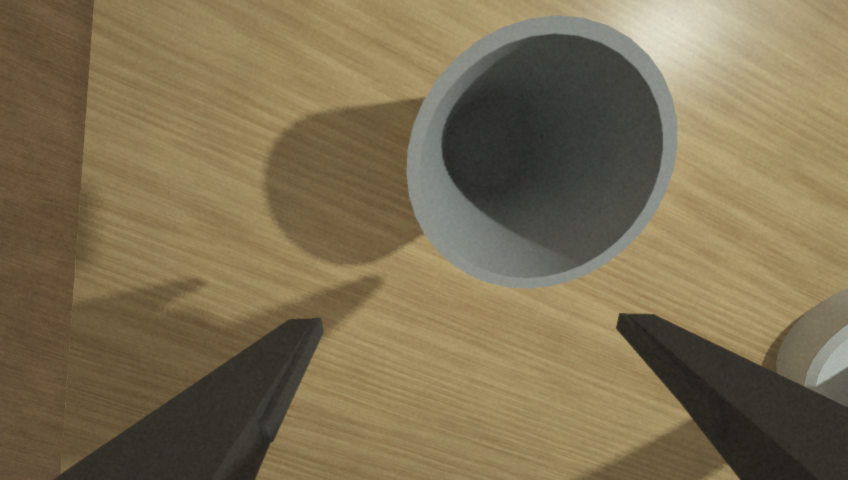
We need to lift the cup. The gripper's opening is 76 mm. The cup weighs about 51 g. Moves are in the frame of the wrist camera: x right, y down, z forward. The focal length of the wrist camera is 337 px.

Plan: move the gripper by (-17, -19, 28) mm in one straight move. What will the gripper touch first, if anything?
The cup
